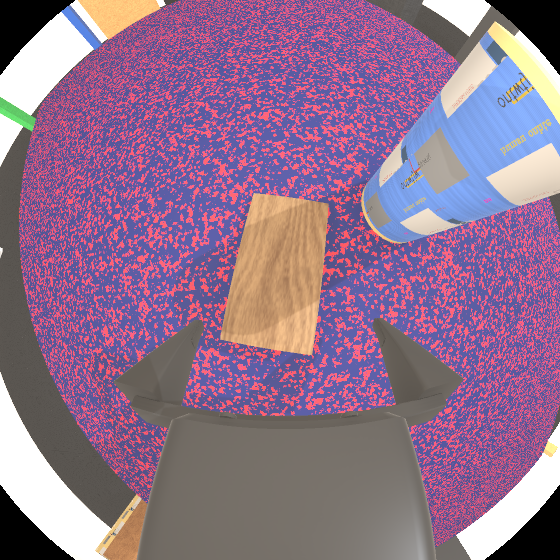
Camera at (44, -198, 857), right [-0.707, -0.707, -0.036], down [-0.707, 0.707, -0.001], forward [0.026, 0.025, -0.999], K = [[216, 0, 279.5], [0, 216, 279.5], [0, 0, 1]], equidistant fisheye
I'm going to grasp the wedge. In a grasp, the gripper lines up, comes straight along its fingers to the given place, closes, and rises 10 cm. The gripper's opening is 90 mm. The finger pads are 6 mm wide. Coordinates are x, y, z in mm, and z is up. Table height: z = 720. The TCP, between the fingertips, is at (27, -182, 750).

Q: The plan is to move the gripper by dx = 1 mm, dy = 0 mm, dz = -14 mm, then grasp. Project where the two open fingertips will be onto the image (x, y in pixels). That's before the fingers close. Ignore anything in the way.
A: (211, 318) and (363, 316)

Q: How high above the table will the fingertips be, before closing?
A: 16 mm

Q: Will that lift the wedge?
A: Yes.
